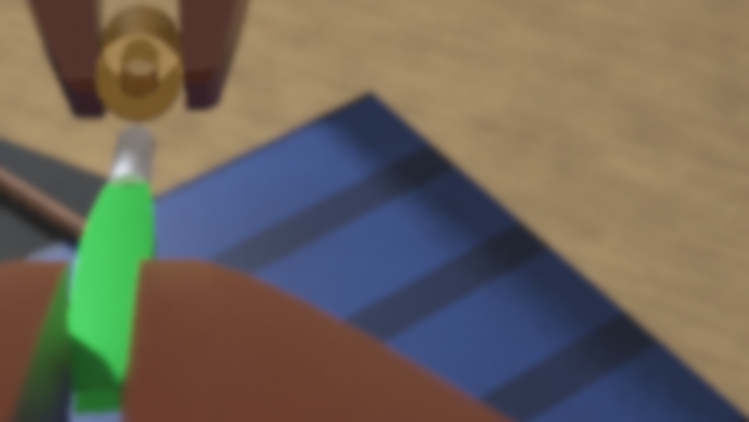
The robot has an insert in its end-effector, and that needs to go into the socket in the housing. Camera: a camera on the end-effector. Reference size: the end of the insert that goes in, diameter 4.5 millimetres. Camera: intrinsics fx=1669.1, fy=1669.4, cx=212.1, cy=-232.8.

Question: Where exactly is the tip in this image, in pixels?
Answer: (135, 143)
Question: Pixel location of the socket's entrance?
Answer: (138, 78)
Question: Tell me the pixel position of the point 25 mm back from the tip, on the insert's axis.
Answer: (124, 217)
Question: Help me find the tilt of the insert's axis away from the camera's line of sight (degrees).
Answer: 17
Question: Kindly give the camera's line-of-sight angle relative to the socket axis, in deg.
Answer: 12
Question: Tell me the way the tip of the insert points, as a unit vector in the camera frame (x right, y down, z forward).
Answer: [0.00, -0.08, 1.00]
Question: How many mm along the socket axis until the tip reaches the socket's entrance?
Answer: Hard to tell from nearly end-on: probably 3 to 27 mm. A side view would help.
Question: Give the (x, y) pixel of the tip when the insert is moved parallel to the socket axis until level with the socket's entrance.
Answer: (139, 101)
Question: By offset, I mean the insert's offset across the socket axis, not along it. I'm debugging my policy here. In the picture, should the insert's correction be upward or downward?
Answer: Upward
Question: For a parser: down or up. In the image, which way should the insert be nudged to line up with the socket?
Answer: up
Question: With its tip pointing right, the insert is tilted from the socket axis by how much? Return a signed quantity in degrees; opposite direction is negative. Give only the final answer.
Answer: +1
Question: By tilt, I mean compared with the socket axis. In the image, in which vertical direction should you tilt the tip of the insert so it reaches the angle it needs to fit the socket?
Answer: Down
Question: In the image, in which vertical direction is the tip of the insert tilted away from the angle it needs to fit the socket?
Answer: Up
